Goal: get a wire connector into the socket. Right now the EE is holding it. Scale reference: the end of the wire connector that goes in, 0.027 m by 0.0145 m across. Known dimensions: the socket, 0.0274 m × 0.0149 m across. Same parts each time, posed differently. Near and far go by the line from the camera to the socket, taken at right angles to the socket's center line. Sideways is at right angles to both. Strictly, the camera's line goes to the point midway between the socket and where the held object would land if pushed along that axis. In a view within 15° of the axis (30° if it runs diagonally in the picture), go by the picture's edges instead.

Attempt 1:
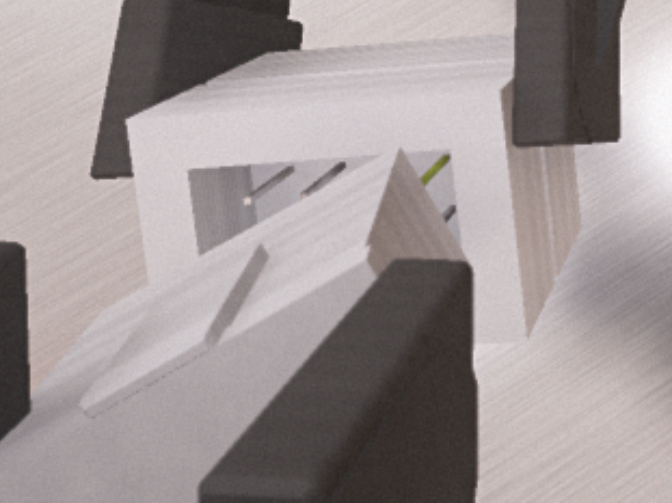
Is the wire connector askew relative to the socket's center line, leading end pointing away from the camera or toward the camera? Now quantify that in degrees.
Away, 14 degrees
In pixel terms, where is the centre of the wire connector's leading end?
x=299, y=285
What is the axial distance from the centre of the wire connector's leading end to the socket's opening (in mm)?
6.8 mm

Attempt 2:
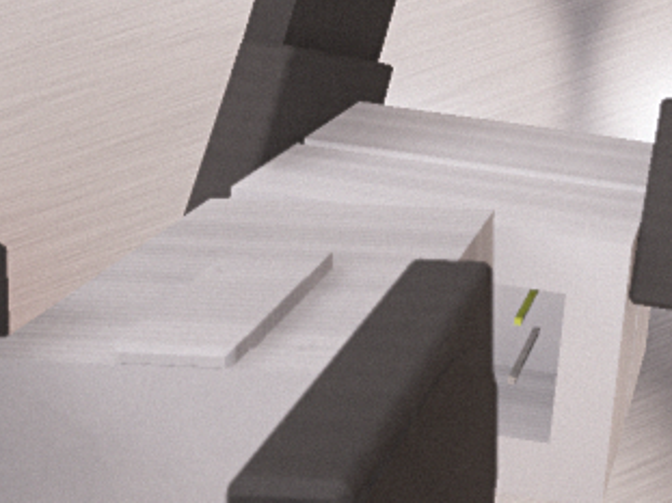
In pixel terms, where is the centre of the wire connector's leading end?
x=354, y=276
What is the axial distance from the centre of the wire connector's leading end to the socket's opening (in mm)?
0.4 mm

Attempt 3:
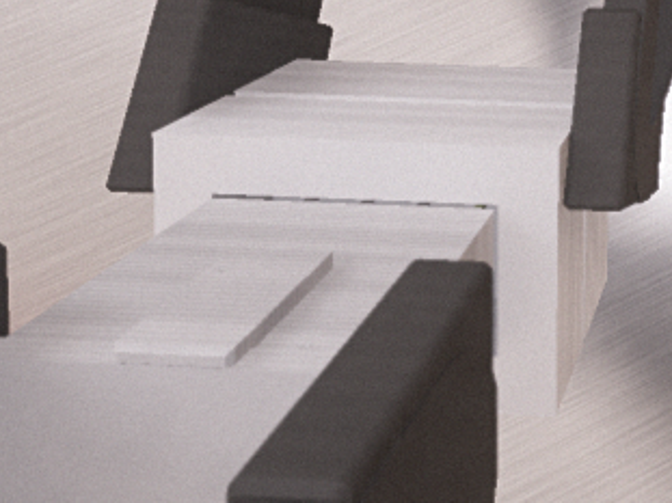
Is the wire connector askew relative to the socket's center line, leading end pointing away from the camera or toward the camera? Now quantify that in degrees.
0 degrees
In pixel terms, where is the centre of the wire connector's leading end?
x=354, y=276
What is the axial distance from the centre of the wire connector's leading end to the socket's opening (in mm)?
0.1 mm

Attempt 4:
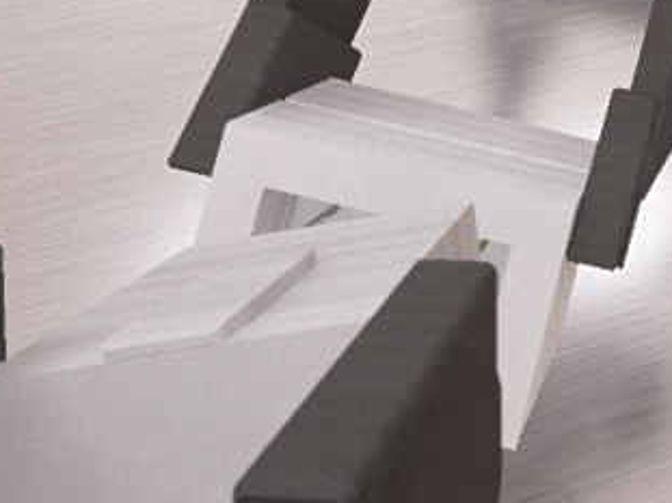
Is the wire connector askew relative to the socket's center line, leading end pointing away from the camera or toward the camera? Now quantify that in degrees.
0 degrees
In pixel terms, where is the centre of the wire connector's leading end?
x=342, y=299
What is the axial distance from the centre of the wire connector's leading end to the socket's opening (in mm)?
10.5 mm

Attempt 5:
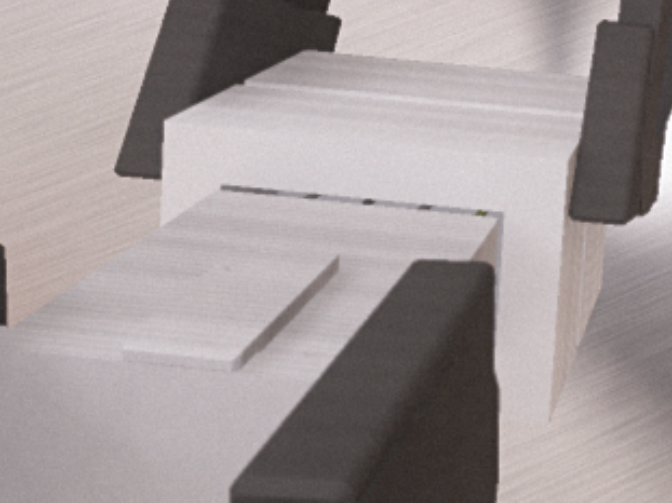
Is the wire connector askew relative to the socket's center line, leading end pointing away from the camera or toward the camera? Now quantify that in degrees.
0 degrees
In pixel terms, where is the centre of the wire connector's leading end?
x=354, y=276
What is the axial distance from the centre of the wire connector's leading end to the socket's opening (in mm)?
0.6 mm

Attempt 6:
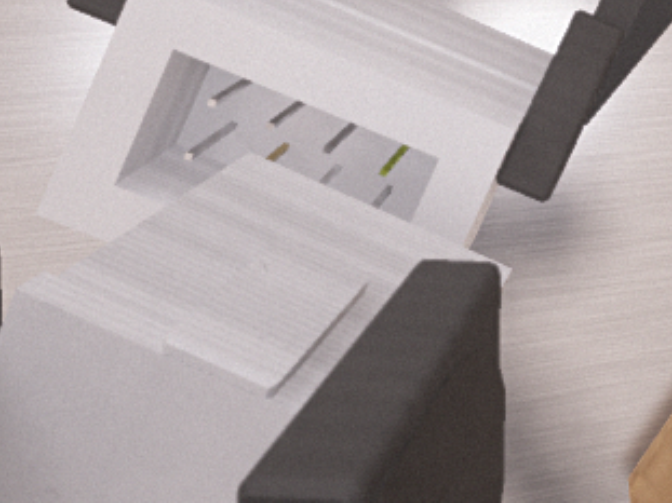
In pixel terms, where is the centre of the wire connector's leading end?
x=354, y=276
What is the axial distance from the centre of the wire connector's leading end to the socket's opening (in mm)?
4.2 mm

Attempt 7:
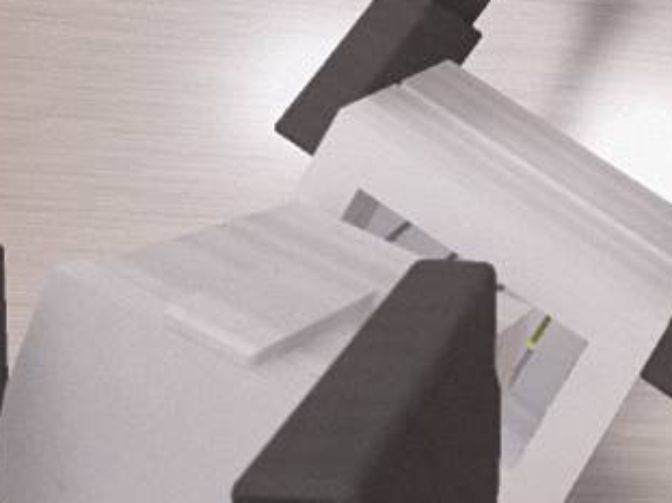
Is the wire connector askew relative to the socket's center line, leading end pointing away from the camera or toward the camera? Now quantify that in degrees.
Away, 2 degrees
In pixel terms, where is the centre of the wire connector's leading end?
x=385, y=328
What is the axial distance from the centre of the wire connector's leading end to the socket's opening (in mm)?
4.1 mm

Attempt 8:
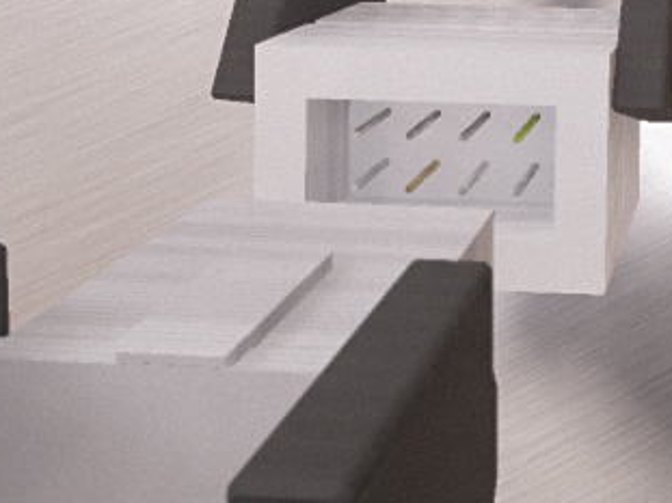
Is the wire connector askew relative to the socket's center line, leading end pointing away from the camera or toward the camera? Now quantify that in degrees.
Toward, 2 degrees
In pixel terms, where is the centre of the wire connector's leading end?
x=354, y=276
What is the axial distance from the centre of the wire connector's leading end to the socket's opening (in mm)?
11.6 mm
